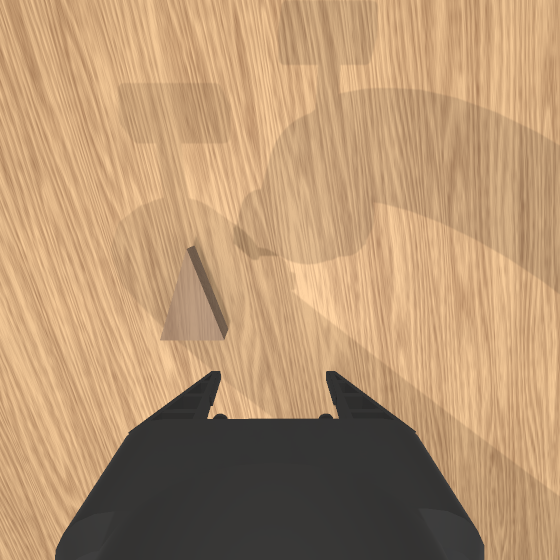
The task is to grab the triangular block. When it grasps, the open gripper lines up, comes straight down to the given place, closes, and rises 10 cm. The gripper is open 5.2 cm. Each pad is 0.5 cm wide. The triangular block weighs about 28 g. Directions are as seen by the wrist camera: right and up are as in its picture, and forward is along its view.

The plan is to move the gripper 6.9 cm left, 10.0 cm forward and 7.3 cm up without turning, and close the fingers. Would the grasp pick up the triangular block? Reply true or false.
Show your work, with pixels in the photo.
Open fingertips: (158, 247) and (222, 247)
Their height above the table: 0.8 cm
Way in: clear.
The fingers overlap it by 1.7 cm from their tips.
Width at the pads: 0.1 cm
Once gripped, the pads press on it about 20° from head-on.
Weight: about 28 g
Center of mass: (194, 306), 4.8 cm horizontally from the middle of where it's gripped
The pads can hold that.
Answer: true
